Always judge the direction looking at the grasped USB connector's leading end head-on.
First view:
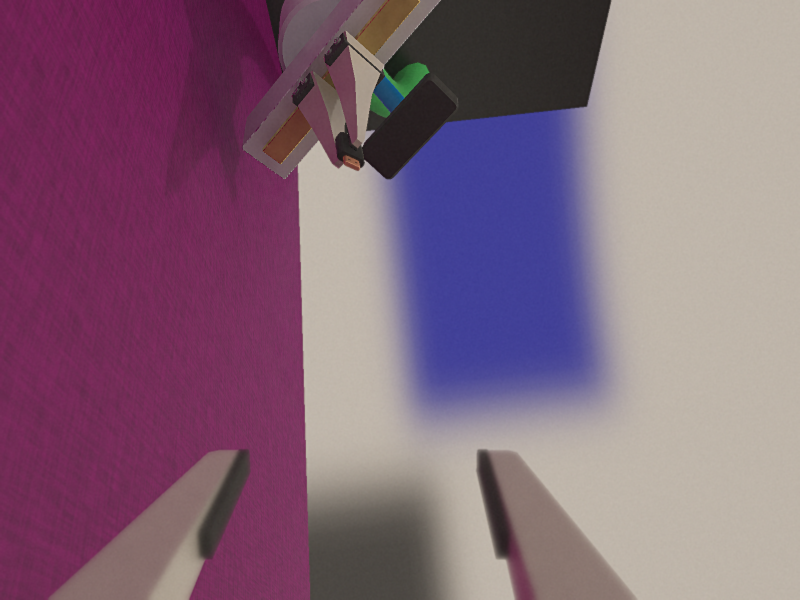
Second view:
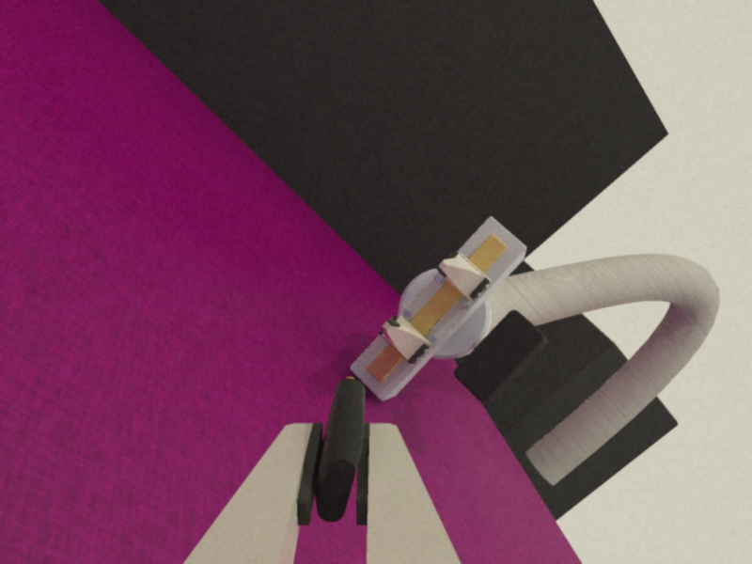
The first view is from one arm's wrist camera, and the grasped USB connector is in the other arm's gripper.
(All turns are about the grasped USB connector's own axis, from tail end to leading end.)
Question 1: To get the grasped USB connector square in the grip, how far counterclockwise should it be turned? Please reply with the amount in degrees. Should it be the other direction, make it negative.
-14

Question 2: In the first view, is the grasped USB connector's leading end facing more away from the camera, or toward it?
toward

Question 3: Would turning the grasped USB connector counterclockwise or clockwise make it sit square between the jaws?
clockwise

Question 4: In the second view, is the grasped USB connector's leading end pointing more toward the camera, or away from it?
away
